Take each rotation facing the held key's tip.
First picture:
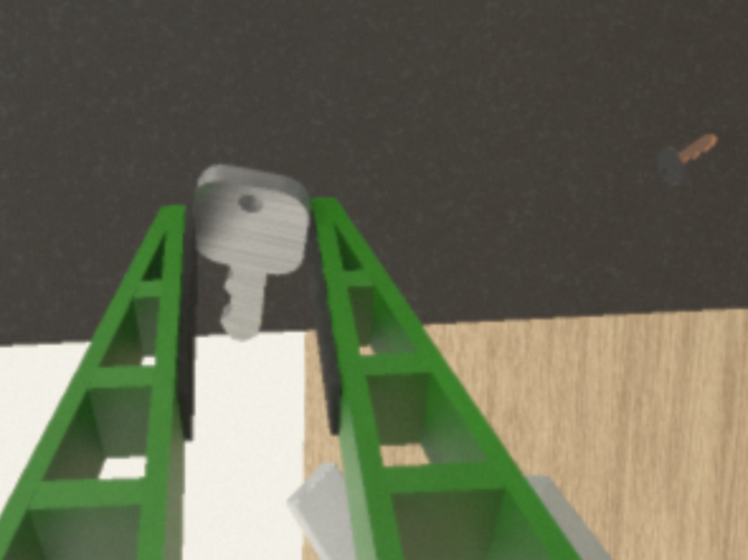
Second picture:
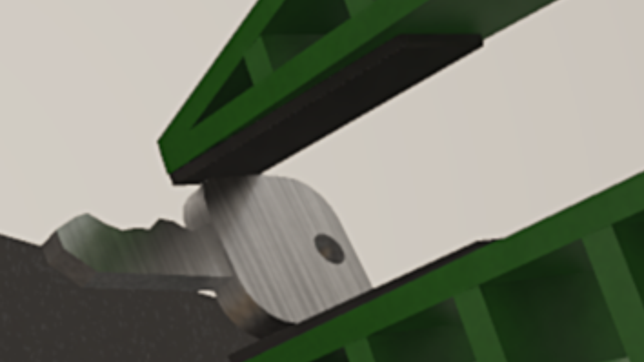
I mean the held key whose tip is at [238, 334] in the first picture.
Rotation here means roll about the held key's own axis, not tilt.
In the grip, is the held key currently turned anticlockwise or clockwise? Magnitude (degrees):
Anticlockwise, 13 degrees
